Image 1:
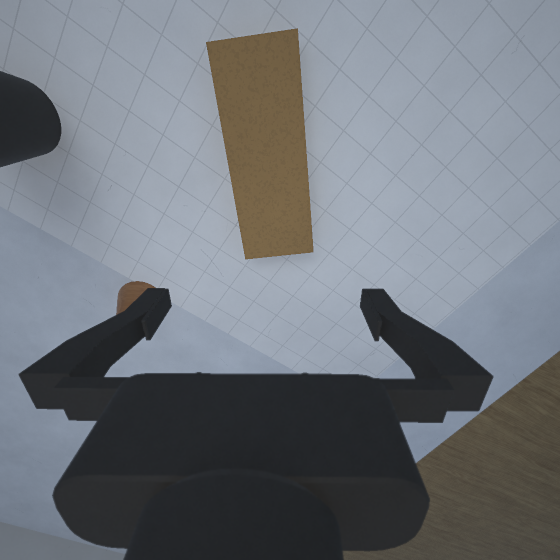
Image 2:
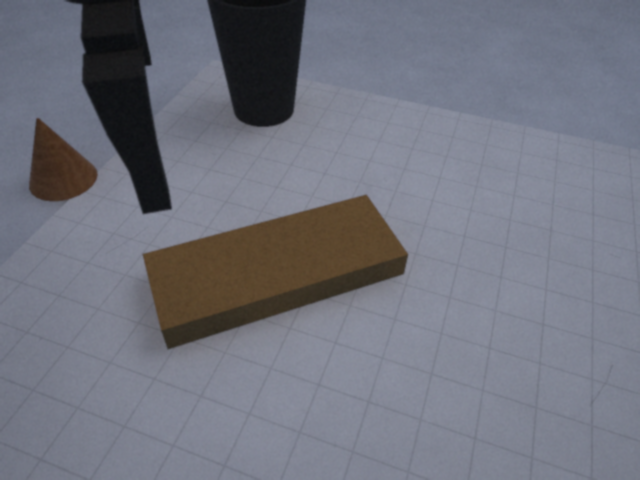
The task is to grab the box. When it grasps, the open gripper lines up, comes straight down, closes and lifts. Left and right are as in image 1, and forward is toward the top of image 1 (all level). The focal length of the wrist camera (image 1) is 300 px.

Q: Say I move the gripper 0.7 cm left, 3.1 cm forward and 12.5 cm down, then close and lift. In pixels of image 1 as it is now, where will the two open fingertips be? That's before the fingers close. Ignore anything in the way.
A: (204, 195) and (324, 195)

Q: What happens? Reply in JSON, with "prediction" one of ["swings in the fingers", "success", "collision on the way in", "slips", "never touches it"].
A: {"prediction": "success"}

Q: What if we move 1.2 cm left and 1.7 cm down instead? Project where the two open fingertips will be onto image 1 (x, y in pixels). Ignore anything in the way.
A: (160, 282) and (334, 283)
